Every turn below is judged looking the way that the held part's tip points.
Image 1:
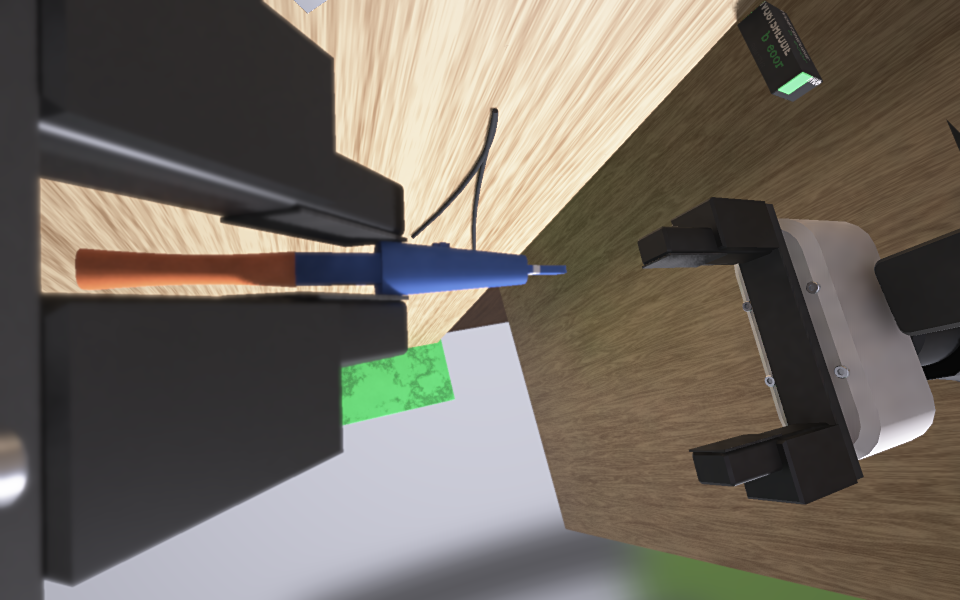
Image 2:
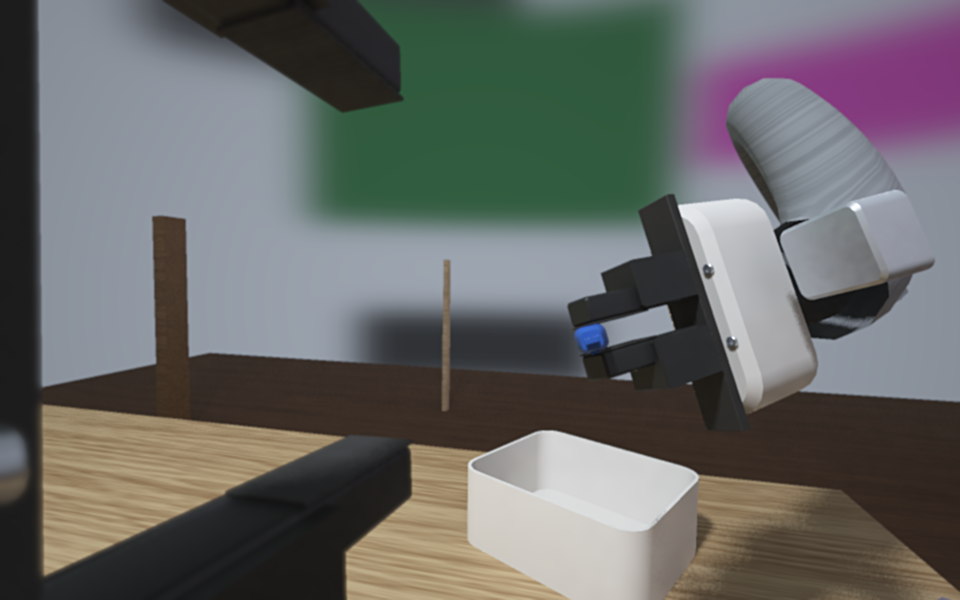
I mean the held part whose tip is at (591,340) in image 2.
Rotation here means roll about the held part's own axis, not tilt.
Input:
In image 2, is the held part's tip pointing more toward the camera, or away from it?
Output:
toward
